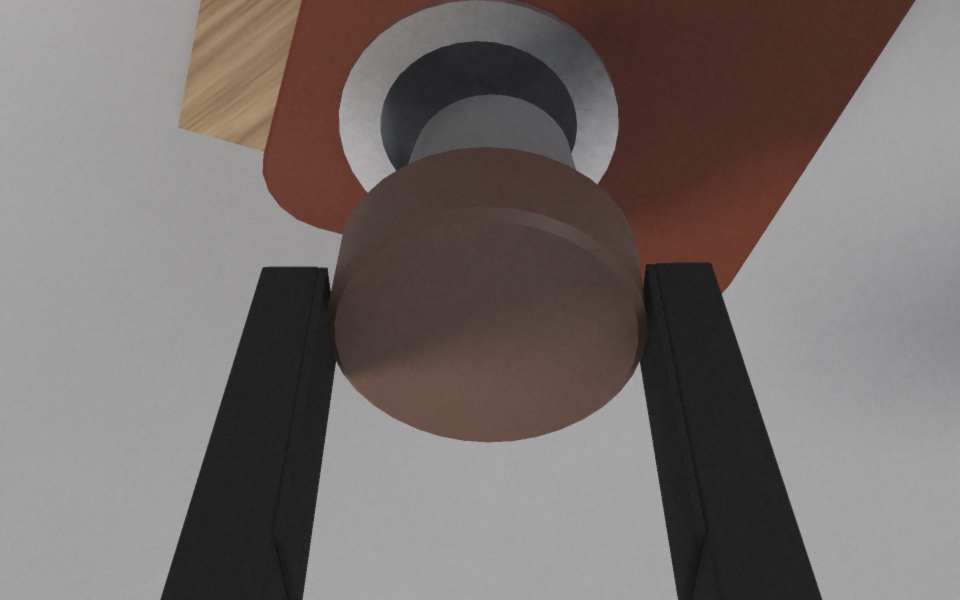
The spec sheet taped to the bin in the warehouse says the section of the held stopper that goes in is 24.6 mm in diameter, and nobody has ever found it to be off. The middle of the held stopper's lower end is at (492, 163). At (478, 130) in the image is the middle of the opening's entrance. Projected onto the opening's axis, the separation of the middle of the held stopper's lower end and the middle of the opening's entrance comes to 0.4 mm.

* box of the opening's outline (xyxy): [381, 41, 577, 209]

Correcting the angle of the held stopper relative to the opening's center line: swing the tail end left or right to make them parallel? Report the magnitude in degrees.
1° right
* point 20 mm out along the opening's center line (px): (477, 225)
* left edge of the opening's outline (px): (380, 129)
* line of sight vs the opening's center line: 32°

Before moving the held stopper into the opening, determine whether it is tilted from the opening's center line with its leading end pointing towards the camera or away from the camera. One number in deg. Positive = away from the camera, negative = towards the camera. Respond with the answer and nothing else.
0
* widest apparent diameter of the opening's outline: 196 px
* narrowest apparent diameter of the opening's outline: 167 px

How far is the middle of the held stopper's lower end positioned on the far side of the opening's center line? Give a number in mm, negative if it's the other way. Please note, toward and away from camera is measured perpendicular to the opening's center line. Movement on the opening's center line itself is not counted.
4.8
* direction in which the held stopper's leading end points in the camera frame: [0.03, -0.66, 0.75]
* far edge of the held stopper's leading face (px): (491, 226)
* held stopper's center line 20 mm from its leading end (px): (488, 260)
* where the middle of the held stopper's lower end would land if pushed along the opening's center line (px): (492, 162)
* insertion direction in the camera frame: [0.01, -0.66, 0.75]
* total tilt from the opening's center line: 1°
